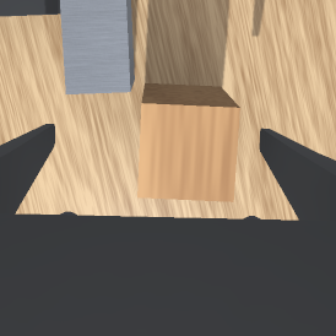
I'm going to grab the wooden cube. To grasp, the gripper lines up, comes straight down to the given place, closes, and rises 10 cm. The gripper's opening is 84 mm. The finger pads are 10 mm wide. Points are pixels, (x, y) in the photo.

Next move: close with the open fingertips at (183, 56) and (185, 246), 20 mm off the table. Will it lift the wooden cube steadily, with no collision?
Yes.
